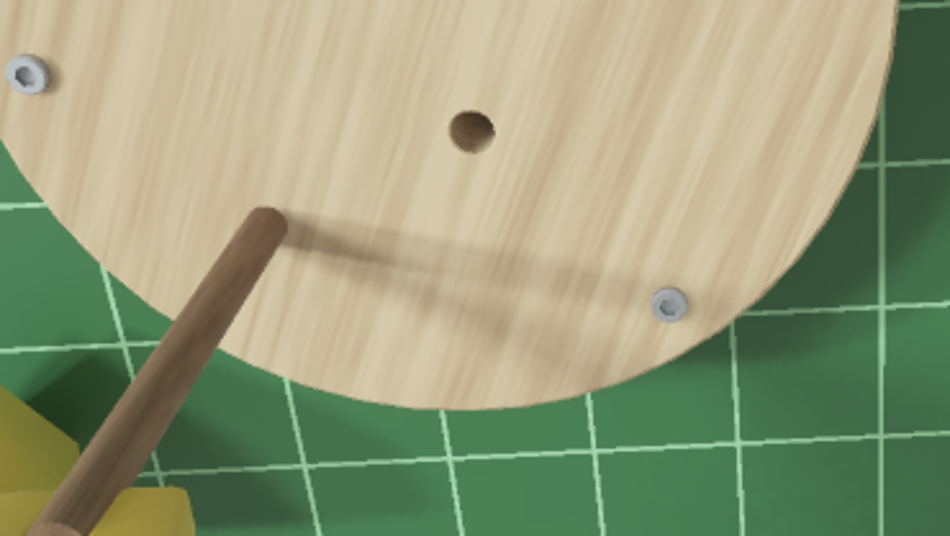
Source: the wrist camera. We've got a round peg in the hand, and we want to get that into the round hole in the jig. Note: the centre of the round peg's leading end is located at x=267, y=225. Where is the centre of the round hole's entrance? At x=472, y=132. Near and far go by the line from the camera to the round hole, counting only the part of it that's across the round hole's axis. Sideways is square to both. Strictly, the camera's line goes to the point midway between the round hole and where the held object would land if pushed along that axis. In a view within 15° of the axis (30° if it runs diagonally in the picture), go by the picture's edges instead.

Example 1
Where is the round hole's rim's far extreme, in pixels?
x=462, y=150
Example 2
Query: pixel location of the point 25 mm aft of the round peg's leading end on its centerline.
x=210, y=311
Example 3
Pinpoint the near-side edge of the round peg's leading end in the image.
x=275, y=208
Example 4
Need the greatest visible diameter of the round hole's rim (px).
46
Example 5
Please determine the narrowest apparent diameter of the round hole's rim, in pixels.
41
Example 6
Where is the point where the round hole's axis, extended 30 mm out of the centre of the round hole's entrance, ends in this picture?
x=435, y=226
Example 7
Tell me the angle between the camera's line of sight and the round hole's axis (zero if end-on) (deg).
21
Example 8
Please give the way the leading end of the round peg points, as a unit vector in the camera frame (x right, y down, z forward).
[-0.04, -0.48, 0.88]
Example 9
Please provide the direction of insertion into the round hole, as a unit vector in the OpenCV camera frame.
[-0.04, -0.48, 0.88]
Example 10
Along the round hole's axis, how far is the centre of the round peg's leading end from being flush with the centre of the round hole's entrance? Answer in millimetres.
0.1 mm
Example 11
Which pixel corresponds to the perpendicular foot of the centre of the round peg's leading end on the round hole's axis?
x=472, y=133
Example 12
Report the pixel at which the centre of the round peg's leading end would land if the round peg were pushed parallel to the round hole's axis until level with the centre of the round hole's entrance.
x=267, y=224
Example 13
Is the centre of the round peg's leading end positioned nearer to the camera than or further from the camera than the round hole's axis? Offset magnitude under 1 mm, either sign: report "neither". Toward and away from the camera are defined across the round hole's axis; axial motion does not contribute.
Further
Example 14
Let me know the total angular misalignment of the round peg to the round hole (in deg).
0
